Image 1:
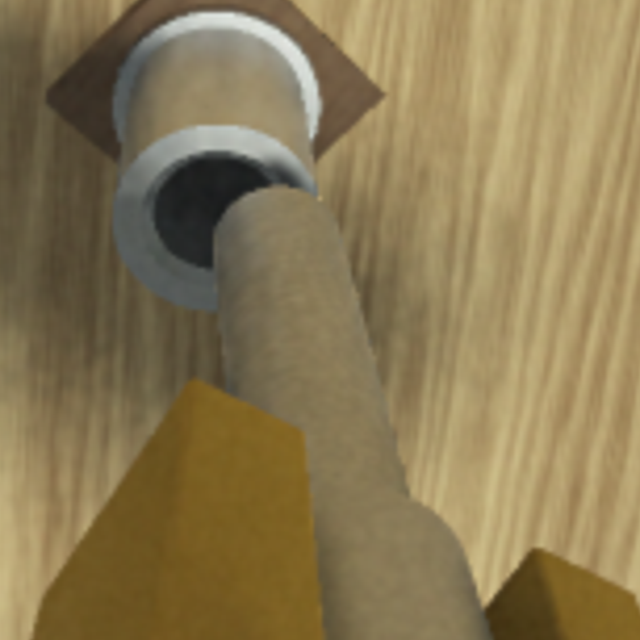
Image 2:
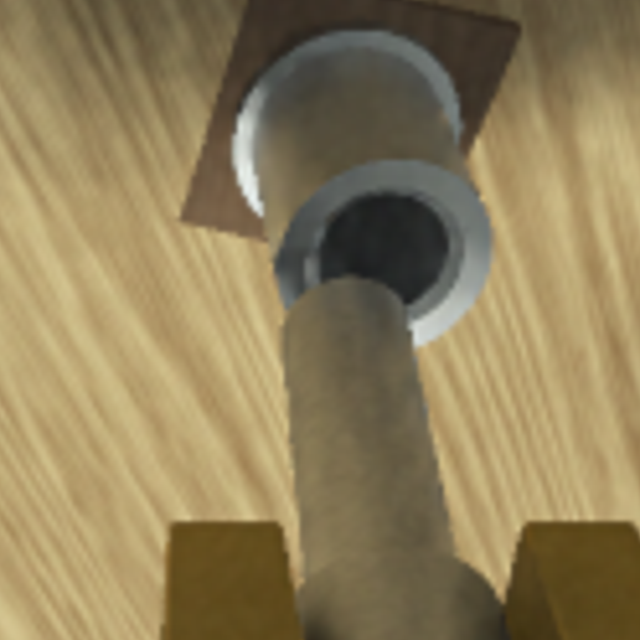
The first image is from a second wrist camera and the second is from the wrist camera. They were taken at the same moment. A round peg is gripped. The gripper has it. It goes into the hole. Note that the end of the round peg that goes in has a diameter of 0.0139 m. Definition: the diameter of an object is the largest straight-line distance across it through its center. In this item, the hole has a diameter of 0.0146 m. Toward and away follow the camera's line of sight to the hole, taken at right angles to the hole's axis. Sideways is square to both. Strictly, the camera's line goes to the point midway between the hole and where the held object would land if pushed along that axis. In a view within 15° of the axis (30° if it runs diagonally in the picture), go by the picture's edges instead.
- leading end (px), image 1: (276,243)
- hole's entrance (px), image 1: (216,219)
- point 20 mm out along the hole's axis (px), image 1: (217,317)
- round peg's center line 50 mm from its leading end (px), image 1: (340,594)
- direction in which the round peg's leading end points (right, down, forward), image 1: [-0.09, -0.32, 0.94]
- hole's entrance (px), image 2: (384,261)
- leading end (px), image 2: (344,334)
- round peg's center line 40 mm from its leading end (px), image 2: (378,563)
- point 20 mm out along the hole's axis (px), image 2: (413,356)
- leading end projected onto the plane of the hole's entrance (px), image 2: (335,298)
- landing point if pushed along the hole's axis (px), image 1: (273,208)

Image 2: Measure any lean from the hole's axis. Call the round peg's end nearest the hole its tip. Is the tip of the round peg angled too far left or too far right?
Too far right

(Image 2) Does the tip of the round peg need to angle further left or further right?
Further left

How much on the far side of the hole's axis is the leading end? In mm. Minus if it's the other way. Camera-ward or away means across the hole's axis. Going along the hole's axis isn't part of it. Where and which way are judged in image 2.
2.4

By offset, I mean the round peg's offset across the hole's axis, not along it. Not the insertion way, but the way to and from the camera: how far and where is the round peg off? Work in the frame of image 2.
2.4 mm too far from the camera
